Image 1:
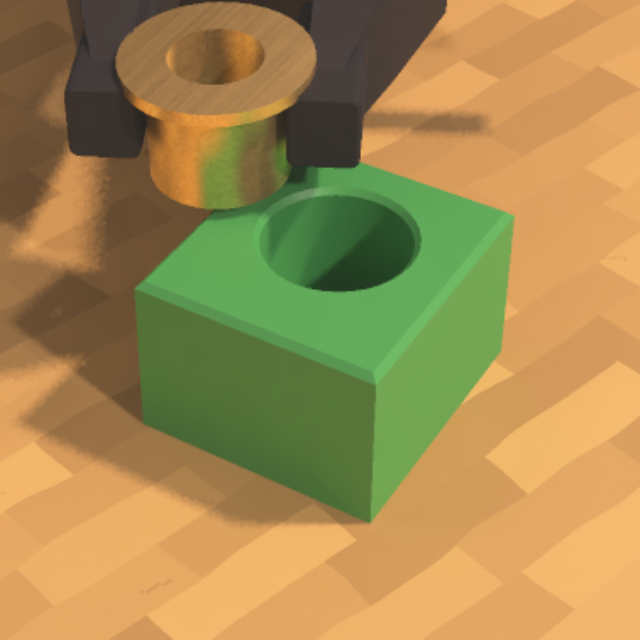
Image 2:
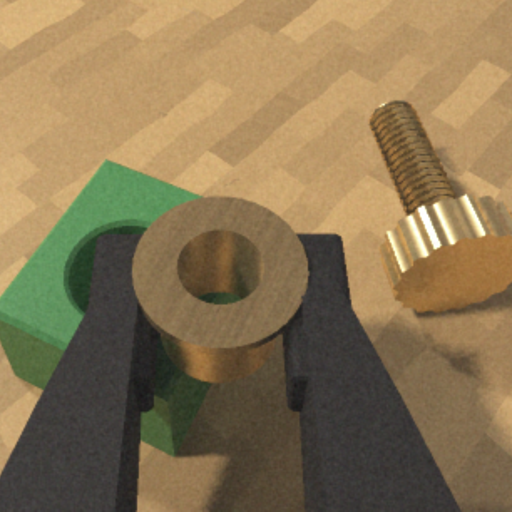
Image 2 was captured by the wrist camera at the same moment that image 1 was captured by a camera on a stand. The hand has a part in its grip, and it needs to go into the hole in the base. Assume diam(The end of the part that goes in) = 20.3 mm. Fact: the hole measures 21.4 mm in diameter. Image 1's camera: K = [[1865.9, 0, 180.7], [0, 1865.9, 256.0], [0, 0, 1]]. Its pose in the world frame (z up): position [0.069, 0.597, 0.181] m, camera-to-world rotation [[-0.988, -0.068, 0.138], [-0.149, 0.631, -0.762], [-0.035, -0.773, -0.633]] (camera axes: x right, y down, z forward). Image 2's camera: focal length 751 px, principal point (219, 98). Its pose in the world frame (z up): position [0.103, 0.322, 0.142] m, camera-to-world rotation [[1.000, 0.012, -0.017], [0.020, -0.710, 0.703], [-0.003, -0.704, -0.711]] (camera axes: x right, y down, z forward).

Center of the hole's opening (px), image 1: (336, 237)
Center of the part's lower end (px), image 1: (220, 164)
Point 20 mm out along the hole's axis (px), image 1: (339, 118)
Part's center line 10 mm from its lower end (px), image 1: (218, 107)
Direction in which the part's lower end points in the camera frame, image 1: [0.05, 0.76, 0.64]
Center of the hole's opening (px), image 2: (125, 270)
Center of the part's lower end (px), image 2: (218, 326)
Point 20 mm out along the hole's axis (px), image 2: (114, 205)
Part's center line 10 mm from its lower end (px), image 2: (219, 295)
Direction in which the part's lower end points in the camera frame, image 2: [-0.01, 0.72, 0.70]
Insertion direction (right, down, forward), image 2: [0.00, 0.70, 0.71]
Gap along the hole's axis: 2.1 mm
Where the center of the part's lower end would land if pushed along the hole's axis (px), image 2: (218, 332)
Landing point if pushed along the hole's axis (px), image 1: (221, 176)
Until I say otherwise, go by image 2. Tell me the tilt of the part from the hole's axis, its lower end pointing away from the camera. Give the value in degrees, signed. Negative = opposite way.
-1
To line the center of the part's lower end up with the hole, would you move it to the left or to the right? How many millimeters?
15.6 mm left
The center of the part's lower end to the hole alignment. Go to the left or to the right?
Left
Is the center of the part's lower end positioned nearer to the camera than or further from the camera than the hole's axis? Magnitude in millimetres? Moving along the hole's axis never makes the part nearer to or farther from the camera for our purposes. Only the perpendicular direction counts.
14.6 mm nearer
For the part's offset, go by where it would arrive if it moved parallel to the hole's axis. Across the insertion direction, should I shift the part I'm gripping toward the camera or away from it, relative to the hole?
I should shift it away from the camera.
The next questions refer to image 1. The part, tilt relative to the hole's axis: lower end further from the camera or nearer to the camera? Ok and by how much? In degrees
1° further
